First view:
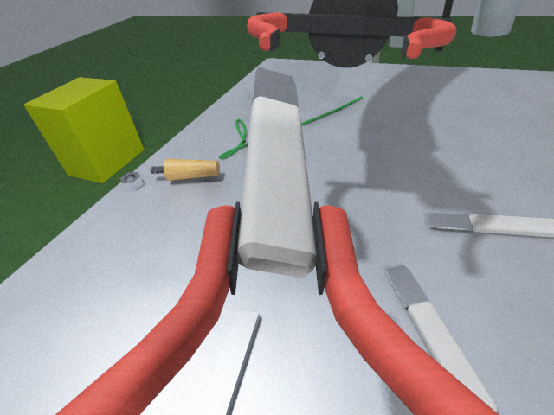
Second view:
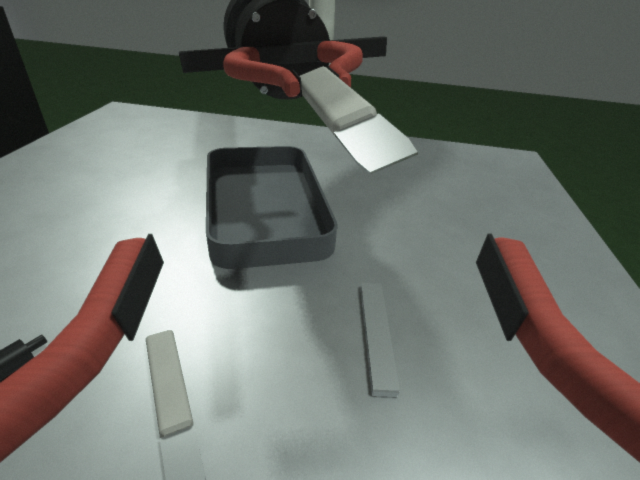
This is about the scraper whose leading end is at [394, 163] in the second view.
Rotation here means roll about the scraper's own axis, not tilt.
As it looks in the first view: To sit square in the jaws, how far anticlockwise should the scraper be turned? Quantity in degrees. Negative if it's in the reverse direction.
16
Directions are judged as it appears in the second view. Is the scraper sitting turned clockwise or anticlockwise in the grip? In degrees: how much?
16 deg anticlockwise
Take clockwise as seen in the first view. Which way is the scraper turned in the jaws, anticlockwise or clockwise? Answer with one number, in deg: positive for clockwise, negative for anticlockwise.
16
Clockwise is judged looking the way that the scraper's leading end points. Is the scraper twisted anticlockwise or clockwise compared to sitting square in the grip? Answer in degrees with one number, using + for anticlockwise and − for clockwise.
-16
